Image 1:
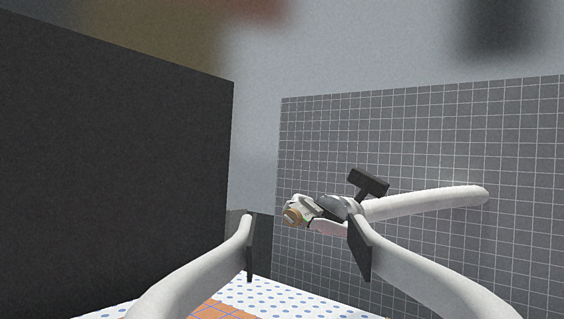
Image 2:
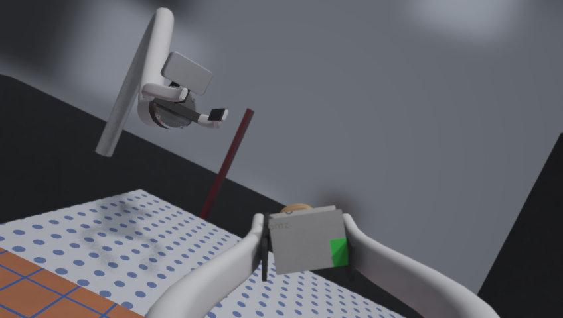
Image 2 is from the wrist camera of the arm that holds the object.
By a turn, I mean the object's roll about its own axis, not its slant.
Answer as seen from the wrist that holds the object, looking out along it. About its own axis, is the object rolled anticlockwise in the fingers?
yes
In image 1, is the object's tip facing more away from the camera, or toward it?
toward
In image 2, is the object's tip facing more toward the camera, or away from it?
away
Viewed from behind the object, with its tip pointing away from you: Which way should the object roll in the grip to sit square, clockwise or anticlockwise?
clockwise
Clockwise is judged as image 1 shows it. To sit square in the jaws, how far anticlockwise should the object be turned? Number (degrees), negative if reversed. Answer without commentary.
+7.9
